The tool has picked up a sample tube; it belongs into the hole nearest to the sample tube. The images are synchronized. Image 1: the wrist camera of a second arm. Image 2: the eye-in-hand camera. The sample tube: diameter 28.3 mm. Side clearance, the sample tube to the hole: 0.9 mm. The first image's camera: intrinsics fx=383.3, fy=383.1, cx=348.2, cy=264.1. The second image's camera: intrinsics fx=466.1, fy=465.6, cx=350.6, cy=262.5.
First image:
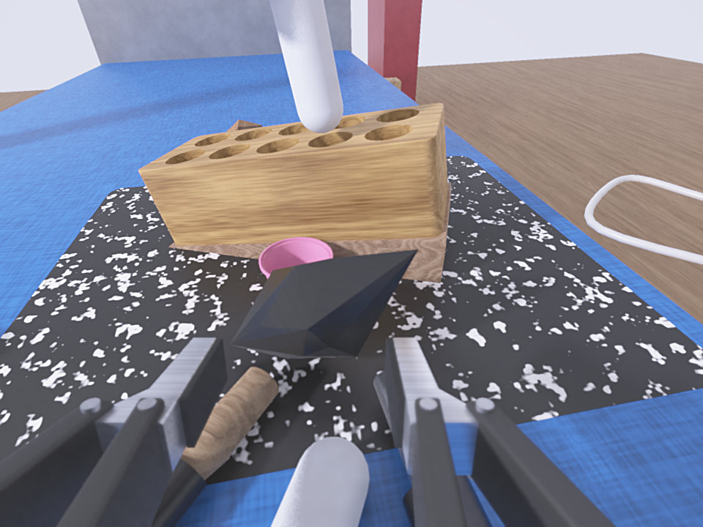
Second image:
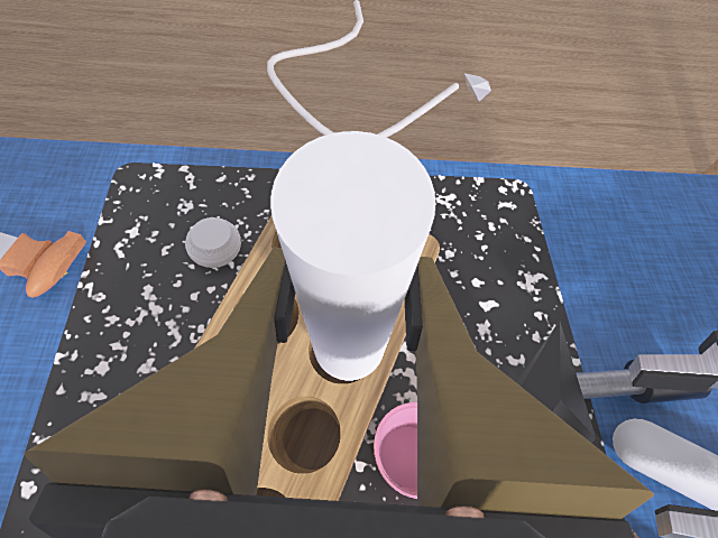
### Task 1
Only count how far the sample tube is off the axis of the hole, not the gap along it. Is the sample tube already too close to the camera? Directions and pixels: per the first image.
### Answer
Yes
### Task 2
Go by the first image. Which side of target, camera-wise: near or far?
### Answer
Near.
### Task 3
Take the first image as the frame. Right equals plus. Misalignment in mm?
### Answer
-2.1 mm
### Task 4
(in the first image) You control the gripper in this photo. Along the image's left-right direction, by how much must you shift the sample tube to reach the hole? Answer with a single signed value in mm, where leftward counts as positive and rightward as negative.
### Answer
-2.1 mm
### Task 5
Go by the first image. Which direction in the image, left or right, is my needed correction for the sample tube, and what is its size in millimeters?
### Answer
Right, 2.1 mm
